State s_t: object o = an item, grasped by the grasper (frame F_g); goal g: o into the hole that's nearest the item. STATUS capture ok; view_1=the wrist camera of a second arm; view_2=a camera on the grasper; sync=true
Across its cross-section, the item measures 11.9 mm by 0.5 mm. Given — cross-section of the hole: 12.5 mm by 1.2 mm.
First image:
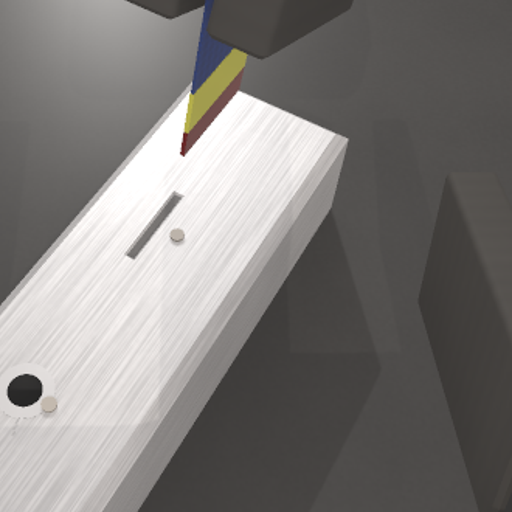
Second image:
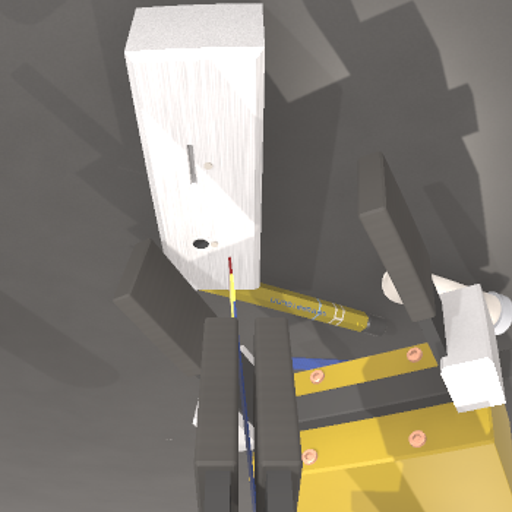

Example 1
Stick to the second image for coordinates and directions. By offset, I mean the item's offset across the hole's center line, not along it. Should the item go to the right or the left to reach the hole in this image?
The left

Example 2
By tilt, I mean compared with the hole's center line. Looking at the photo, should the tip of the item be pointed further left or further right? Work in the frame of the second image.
It should be pointed further right.

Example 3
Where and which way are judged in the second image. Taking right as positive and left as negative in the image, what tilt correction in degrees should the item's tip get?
5°

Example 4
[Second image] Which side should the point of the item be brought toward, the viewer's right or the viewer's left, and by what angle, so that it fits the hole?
The viewer's right, 5°

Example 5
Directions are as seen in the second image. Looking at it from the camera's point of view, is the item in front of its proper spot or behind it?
behind
